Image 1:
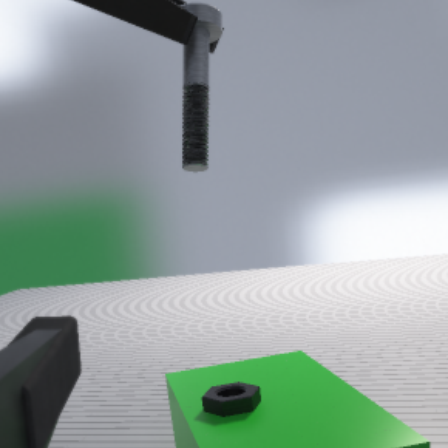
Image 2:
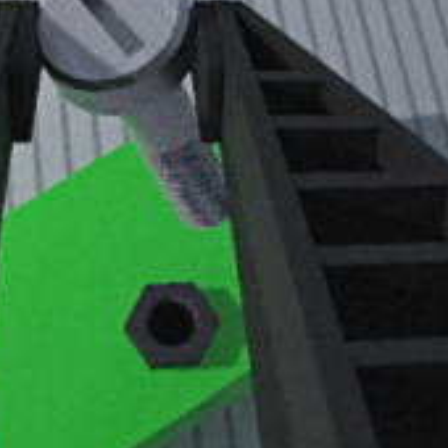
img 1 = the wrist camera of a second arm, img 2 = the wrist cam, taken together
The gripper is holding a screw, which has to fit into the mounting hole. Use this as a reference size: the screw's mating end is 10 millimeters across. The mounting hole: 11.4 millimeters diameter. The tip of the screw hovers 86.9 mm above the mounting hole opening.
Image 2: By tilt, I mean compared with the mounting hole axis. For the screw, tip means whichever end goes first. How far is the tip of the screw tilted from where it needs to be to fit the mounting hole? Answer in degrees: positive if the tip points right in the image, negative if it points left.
+16°

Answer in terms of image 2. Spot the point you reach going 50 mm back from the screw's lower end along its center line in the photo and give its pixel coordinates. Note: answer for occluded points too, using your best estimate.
[123, 47]

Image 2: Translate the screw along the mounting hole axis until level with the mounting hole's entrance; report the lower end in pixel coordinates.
[176, 333]

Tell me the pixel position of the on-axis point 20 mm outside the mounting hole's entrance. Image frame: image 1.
[224, 342]

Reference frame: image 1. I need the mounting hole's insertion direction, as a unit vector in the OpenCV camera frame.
[0.13, 0.96, 0.23]

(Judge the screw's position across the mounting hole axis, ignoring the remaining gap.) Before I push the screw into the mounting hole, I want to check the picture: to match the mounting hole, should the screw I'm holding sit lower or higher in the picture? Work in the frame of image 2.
higher

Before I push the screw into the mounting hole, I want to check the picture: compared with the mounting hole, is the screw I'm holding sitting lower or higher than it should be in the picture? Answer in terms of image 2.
lower

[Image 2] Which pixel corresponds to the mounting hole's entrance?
[172, 321]

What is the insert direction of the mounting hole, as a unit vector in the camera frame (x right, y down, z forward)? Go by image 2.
[0.00, 0.50, 0.86]

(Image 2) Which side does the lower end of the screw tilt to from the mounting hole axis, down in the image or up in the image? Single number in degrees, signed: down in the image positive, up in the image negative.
1

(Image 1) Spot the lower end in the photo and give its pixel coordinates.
[195, 168]

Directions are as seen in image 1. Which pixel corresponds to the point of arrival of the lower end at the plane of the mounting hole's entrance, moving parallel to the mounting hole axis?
[223, 391]

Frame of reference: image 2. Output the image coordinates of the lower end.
[206, 202]

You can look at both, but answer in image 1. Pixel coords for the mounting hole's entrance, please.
[230, 391]

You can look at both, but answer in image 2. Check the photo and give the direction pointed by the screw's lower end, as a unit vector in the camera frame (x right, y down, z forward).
[0.28, 0.51, 0.82]
